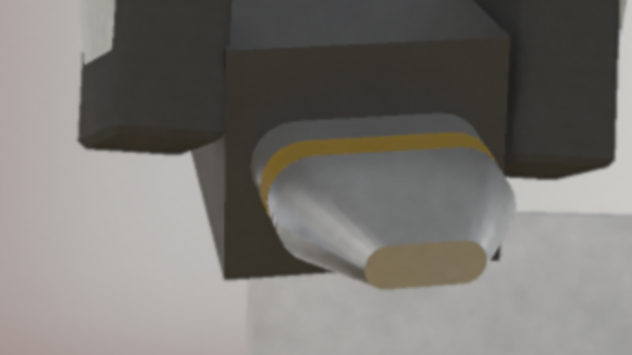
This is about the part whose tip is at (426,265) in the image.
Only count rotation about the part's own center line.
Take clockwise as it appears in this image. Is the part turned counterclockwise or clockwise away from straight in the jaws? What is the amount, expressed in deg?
8° counterclockwise
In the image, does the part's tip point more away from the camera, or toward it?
Toward
